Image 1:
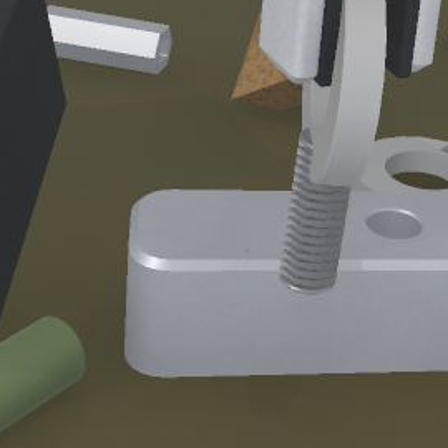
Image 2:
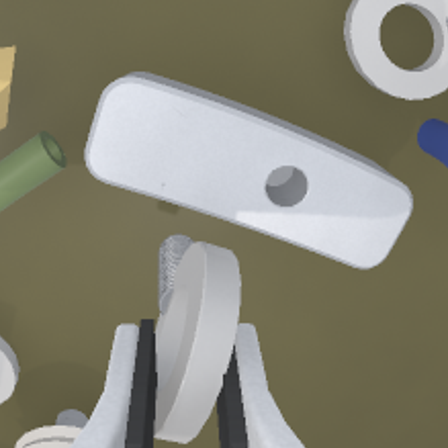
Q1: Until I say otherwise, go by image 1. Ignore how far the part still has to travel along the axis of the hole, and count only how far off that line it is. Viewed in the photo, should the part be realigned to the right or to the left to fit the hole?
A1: Right

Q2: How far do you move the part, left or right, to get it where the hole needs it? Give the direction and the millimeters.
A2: 14.6 mm right

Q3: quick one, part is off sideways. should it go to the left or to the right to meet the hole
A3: to the right

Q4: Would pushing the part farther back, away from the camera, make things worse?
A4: No

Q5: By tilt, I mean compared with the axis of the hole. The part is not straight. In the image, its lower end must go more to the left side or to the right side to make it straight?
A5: right

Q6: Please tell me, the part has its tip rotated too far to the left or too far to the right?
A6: Too far to the left.
